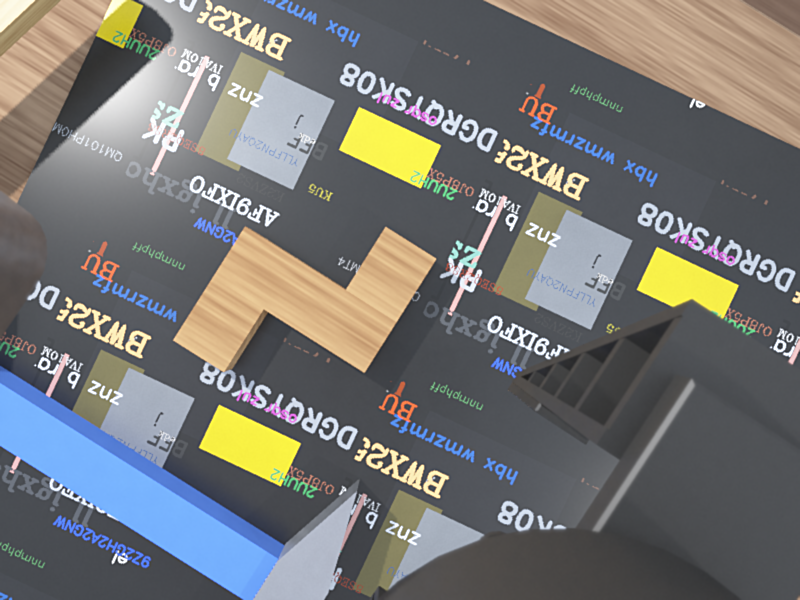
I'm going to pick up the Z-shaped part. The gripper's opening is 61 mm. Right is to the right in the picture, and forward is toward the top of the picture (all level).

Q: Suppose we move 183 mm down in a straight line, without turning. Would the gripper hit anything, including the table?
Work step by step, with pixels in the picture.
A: Path of the gripper's tip: (463, 500) to (434, 408)
Height above the table: 199 mm to 16 mm
Nothing is in the way.
Answer: No.
